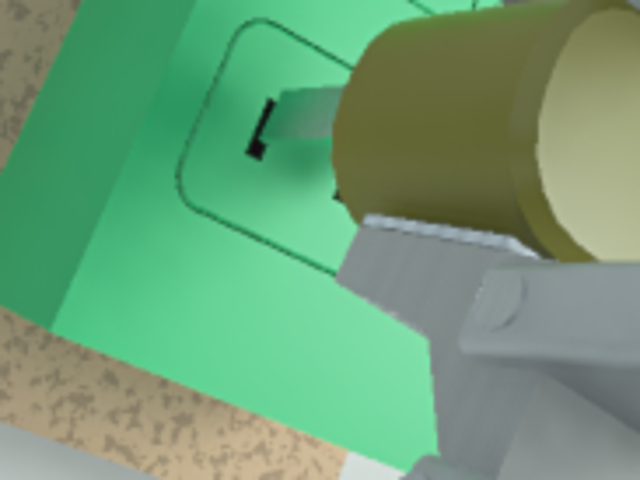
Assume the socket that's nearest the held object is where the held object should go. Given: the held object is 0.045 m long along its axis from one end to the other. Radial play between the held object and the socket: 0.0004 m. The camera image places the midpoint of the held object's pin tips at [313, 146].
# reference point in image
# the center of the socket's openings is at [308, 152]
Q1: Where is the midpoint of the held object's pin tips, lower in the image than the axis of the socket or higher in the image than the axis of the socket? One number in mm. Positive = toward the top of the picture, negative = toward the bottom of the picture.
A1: 1
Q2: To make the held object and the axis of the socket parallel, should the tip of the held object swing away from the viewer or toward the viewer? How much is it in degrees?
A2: 6° away
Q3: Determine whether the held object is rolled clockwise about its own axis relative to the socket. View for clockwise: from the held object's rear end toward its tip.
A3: Yes
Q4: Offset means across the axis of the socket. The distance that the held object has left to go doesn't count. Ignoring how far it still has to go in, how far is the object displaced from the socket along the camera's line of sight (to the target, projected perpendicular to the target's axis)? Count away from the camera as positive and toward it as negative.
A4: -1 mm
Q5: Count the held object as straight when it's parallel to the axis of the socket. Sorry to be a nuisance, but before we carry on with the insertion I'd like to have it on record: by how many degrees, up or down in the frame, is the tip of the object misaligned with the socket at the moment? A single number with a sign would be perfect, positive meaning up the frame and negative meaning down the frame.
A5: -3°
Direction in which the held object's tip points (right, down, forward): [-0.59, 0.08, 0.81]
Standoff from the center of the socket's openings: 3 mm
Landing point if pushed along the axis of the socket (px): [301, 145]
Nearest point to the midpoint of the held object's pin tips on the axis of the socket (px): [321, 153]
